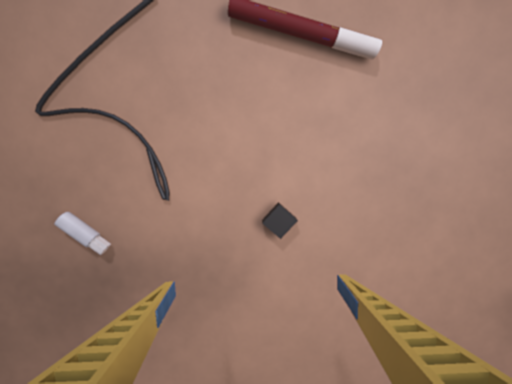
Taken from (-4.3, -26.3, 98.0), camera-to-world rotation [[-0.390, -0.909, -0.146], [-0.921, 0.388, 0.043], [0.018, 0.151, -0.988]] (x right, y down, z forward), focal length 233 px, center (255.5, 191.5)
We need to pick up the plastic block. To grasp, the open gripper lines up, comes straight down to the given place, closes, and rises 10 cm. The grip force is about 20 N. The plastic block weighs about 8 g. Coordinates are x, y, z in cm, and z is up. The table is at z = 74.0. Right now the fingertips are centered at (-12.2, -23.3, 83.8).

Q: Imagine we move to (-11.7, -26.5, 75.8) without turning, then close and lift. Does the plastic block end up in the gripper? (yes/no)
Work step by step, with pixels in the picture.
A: Open fingertips: (229, 227) and (336, 223)
Their height above the table: 1.8 cm
Way in: clear.
Between the pads: nothing. They close 0.4 cm short of it.
Answer: no

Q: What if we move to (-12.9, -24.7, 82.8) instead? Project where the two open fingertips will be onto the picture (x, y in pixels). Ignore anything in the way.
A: (202, 281) and (353, 275)

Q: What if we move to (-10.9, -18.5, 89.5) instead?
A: (12, 382) and (268, 370)

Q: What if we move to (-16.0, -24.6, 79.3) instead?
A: (224, 291) and (346, 286)

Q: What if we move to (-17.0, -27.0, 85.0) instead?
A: (256, 343) and (423, 336)
